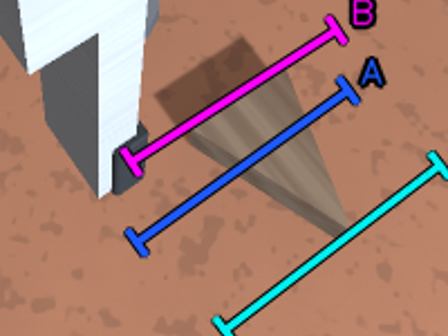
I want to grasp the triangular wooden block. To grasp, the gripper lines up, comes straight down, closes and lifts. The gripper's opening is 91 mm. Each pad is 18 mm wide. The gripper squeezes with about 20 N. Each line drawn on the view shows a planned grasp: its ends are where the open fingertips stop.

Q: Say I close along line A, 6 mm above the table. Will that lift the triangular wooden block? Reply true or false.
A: true
